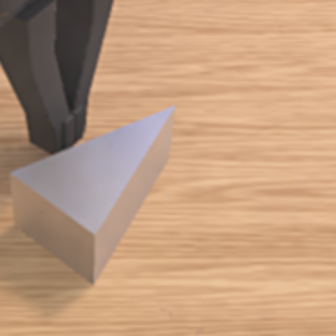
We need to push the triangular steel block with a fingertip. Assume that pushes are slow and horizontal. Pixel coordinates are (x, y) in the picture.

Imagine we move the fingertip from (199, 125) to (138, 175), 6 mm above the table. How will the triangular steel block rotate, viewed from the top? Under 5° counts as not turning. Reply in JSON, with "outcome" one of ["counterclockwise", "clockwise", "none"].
{"outcome": "none"}
